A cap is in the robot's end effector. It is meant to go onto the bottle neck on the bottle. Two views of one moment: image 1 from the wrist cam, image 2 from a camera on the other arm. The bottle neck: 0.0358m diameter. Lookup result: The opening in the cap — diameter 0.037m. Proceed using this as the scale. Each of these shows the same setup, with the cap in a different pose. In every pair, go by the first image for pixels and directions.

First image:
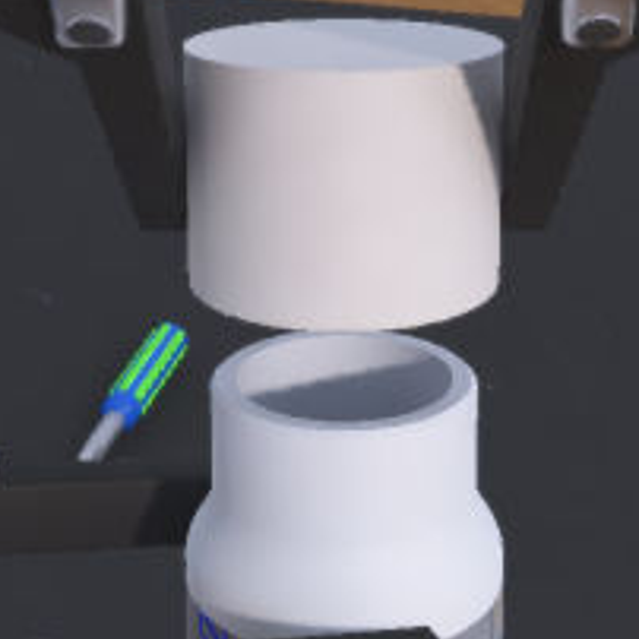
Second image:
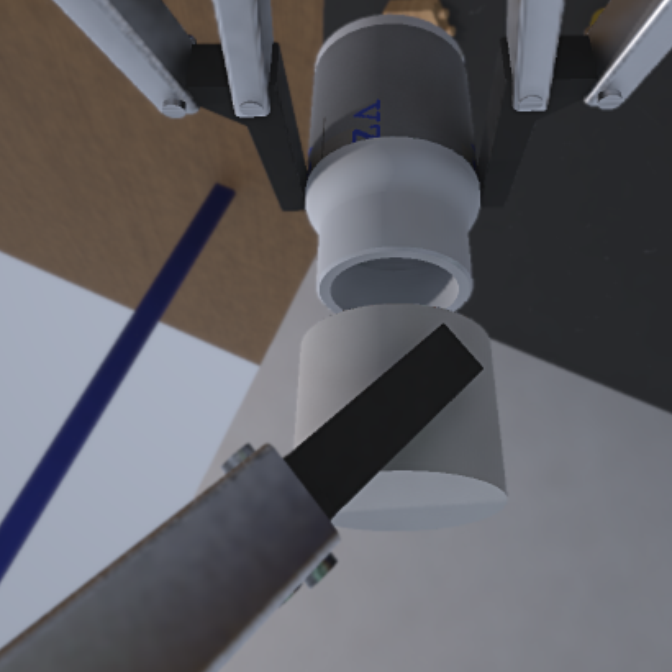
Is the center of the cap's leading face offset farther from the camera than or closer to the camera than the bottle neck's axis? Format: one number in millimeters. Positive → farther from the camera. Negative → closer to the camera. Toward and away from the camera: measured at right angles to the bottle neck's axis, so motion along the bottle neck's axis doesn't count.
0

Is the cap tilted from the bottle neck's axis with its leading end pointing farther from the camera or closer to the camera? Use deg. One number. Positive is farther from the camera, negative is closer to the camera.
0

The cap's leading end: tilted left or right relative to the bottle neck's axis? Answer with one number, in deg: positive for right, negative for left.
0

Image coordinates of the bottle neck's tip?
(343, 375)

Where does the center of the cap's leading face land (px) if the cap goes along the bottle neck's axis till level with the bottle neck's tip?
(343, 375)

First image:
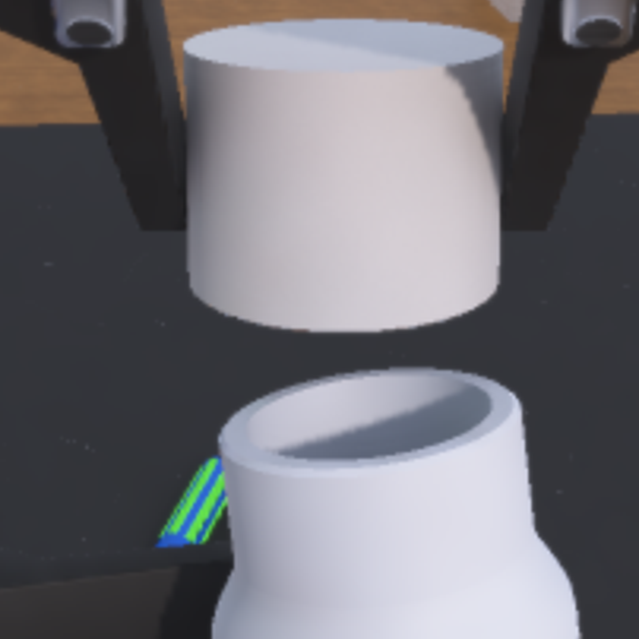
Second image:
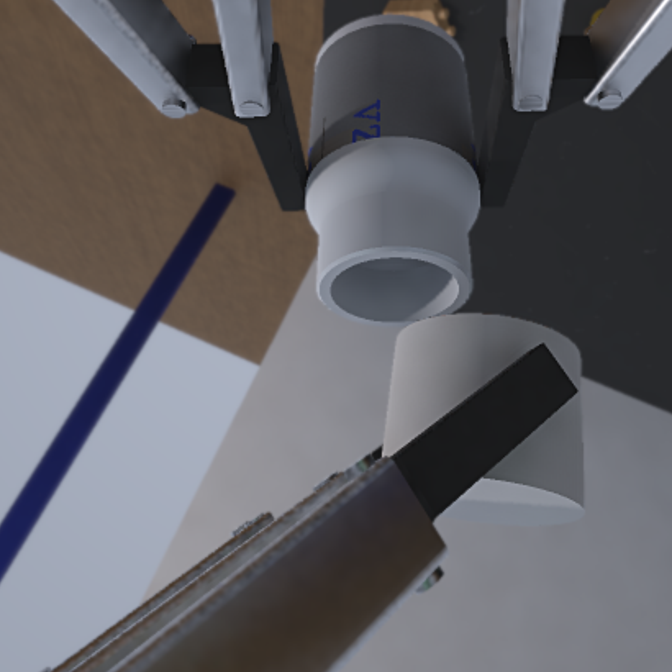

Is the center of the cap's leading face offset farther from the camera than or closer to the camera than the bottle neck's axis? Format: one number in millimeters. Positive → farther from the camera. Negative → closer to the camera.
+21

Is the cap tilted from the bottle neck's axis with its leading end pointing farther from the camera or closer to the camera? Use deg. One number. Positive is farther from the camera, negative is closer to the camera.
+6

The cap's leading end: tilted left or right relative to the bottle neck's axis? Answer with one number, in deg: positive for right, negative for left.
-6

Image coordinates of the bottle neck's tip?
(368, 414)

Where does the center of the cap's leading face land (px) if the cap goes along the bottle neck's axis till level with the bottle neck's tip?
(353, 363)

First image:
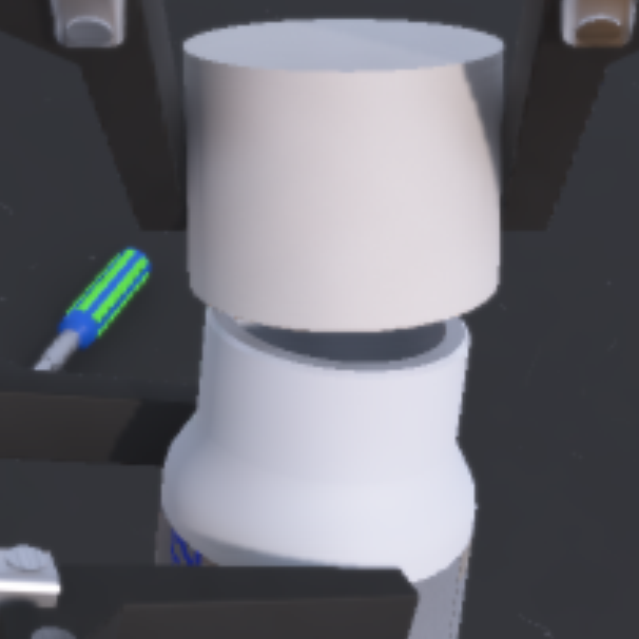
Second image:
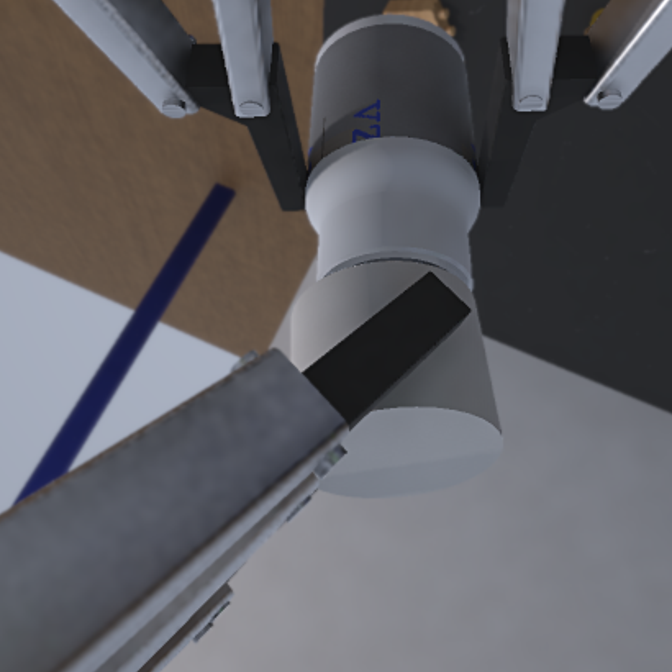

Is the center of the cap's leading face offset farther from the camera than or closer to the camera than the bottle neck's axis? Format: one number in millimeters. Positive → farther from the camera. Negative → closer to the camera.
-3

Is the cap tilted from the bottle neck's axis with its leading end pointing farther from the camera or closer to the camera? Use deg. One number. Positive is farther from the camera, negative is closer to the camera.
-2

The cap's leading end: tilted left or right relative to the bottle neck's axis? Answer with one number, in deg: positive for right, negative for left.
+6

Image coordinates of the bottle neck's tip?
(338, 315)

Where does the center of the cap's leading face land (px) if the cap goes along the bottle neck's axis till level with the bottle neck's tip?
(338, 323)
